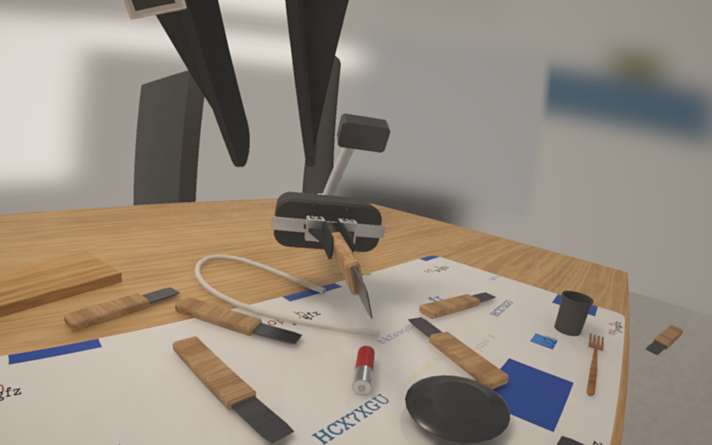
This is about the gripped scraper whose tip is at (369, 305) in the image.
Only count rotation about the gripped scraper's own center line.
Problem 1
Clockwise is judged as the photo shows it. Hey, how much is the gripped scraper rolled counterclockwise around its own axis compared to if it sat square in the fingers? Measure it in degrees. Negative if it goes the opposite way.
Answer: 18
